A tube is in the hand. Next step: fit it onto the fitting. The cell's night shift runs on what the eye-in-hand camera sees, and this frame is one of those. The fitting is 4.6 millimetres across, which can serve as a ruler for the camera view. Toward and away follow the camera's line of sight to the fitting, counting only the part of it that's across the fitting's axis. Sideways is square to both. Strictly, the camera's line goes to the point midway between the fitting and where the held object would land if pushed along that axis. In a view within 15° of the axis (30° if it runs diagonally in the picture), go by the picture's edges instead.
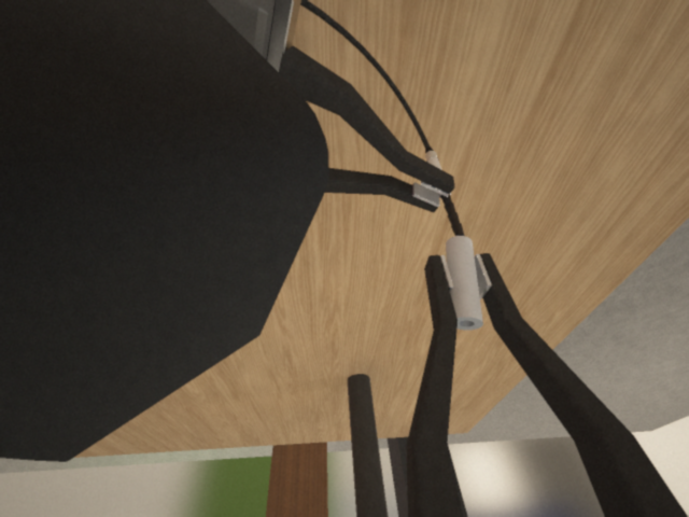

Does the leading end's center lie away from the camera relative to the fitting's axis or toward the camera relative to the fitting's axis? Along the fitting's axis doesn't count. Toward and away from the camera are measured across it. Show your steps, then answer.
Leading end at (458, 243), fitting at (460, 236)
Gap along the axis ≈ 5.3 mm
Pushed straight on, it lands at (455, 234)
Its miss has a component of 3.9 px toward the camera
Scale that way ≈ 1.42 px/mm
Offset = 3.9 / 1.42 = 2.7 mm
Answer: toward

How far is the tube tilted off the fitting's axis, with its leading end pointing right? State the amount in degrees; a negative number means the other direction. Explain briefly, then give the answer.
Leading end at (458, 243)
30 mm back along its center line: (465, 308)
If it were straight, that would be at (481, 308)
The difference has a component of 15.5 px left
At about 3.01 px/mm, that's 15.5 / 3.01 = 5.1 mm
Its back end leans asin(5.1 / 30) = 10° that way, so its leading end points right
Answer: 10

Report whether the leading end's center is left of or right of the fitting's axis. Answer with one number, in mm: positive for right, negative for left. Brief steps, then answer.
Leading end at (458, 243), fitting at (460, 236)
Gap along the axis ≈ 5.3 mm
Pushed straight on, it lands at (455, 234)
Its miss has a component of 3.8 px left
Scale that way ≈ 2.49 px/mm
Offset = 3.8 / 2.49 = 1.5 mm
Answer: -1.5

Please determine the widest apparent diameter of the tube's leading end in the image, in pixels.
27 px

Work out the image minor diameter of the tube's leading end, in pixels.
16 px

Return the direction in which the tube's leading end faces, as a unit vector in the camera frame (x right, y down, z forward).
[0.16, -0.78, 0.60]

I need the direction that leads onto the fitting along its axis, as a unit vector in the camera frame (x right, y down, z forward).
[-0.02, -0.78, 0.63]

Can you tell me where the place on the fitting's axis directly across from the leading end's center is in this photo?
(463, 245)
